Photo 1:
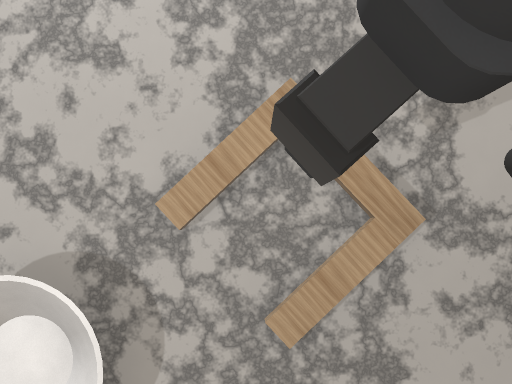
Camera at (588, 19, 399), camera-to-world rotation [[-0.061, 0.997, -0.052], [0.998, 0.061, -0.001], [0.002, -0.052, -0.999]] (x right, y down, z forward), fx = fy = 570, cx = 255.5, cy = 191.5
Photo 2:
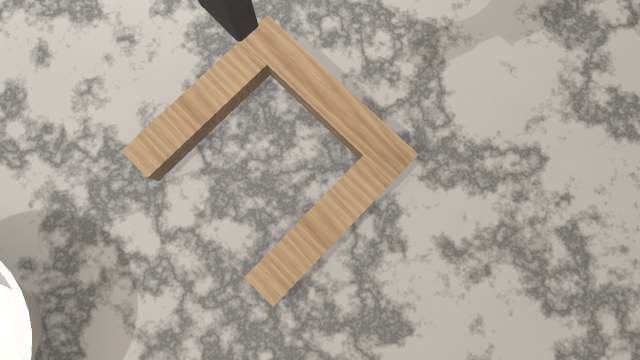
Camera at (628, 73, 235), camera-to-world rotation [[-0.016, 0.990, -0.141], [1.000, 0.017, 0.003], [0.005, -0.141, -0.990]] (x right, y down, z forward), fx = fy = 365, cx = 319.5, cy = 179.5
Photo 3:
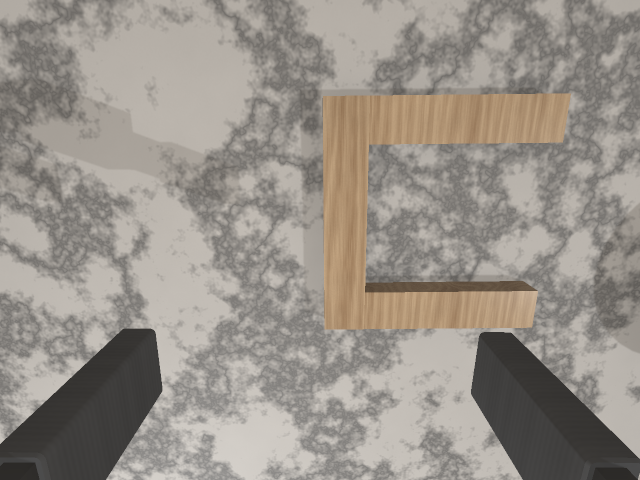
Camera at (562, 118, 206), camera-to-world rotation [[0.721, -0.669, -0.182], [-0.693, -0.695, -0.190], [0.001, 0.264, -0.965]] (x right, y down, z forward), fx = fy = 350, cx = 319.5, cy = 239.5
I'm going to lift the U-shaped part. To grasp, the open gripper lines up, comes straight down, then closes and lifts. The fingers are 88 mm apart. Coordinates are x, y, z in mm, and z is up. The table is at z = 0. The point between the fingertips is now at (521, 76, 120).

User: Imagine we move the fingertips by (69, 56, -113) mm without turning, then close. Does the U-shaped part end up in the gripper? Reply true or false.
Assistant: false

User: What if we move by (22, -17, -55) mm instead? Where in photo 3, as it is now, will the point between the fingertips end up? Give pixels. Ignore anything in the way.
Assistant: (382, 278)

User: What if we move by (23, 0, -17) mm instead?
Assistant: (370, 285)

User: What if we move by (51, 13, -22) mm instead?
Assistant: (407, 191)

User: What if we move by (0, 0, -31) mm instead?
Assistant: (317, 311)

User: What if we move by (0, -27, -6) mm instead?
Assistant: (377, 405)

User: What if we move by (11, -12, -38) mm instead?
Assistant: (361, 305)

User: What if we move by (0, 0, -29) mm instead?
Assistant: (317, 313)
